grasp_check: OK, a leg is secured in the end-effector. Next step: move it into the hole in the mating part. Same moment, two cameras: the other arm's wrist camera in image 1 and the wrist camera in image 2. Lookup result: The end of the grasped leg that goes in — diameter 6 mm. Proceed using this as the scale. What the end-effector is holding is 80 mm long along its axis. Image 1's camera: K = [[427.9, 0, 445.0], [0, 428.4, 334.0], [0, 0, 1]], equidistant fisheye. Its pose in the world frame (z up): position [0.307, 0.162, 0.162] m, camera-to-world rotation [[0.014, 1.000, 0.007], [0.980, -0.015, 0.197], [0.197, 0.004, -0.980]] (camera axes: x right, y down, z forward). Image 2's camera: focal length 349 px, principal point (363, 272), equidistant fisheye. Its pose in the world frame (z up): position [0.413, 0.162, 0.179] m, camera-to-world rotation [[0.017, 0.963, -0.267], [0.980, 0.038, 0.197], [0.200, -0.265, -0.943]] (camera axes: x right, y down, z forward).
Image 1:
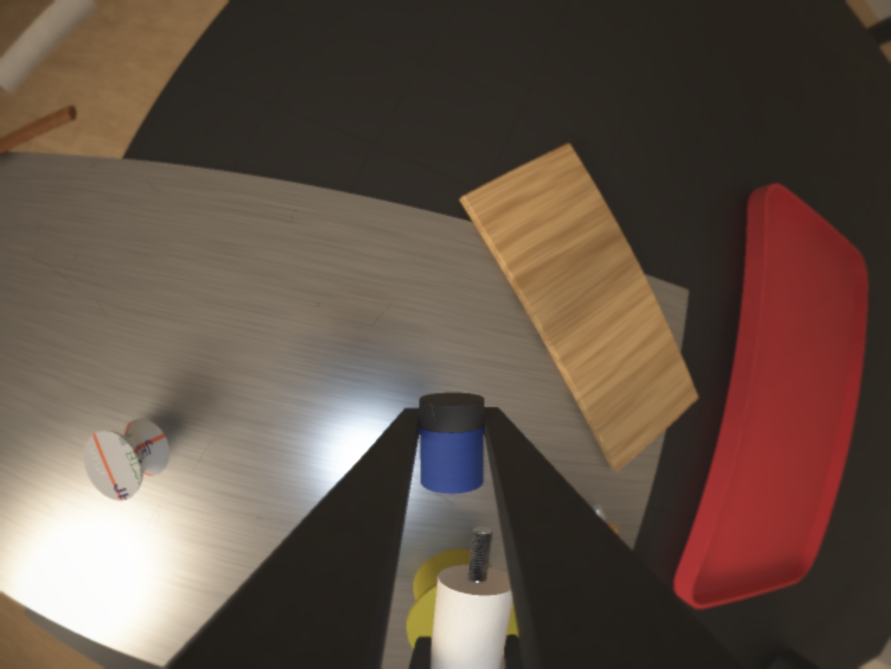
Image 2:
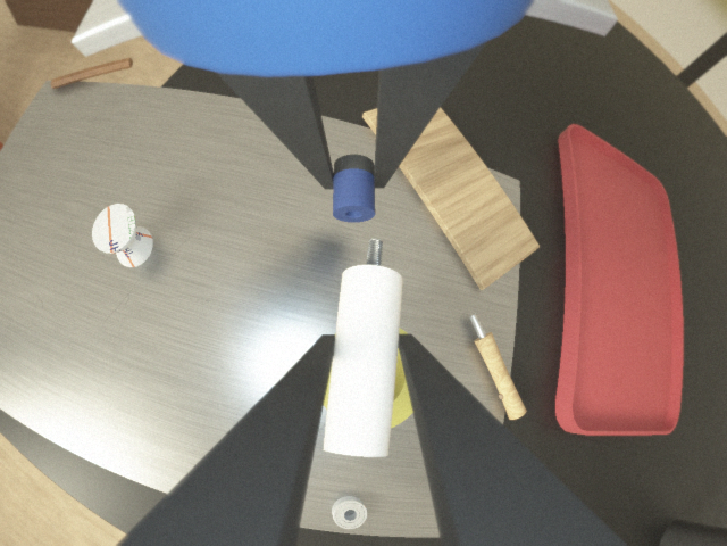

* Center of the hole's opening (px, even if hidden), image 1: (452, 481)
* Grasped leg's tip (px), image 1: (483, 529)
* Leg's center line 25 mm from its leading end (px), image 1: (473, 604)
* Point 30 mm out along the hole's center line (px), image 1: (452, 567)
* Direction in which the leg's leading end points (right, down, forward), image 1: [0.10, -0.98, 0.15]
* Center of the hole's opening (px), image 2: (353, 214)
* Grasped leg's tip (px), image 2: (375, 241)
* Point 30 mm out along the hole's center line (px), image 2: (354, 283)
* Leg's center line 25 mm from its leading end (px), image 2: (370, 300)
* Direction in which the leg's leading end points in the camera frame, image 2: [0.09, -0.91, 0.41]
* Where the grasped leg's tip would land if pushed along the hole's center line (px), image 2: (375, 210)
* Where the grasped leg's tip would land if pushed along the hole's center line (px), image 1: (484, 486)
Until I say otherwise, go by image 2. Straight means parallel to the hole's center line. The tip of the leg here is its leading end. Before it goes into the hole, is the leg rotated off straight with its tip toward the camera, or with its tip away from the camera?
It's rotated with its tip away from the camera.
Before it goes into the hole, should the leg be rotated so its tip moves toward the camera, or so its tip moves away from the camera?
It should be rotated so its tip moves toward the camera.
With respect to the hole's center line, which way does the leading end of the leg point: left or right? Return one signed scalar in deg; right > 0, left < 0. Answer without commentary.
6
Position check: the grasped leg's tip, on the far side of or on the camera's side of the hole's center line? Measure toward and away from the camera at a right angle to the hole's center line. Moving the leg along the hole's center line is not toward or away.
Camera's side
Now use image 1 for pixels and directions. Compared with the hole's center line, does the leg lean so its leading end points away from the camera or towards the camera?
Away
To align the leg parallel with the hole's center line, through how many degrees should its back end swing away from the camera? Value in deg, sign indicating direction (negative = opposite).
11
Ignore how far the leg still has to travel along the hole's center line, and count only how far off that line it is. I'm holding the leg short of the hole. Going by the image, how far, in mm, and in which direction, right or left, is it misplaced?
9.1 mm, right
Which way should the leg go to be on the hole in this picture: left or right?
left
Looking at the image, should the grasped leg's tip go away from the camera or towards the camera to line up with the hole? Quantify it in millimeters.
4.0 mm away
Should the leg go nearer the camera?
No
